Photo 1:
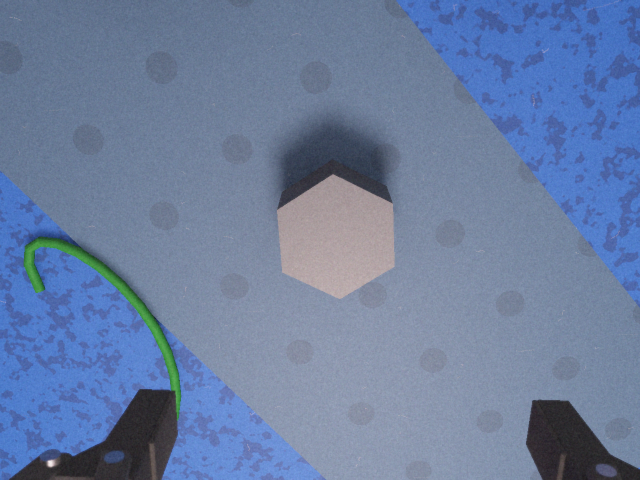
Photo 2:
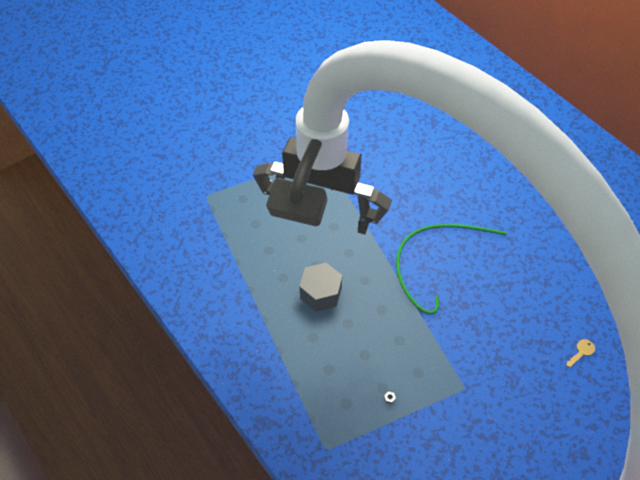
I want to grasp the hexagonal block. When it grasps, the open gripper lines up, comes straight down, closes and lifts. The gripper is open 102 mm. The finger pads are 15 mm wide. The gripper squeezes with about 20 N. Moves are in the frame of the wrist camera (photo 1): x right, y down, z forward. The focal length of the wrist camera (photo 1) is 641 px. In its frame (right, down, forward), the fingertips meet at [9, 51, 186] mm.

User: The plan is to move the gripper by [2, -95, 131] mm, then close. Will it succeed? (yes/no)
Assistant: no

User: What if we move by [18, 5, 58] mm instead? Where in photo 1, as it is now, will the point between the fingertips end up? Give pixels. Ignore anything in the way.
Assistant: [391, 389]

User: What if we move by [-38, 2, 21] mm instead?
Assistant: [230, 404]

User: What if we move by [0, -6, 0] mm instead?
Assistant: [352, 396]

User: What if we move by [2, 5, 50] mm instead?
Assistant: [352, 392]

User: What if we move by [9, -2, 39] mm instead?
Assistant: [373, 381]
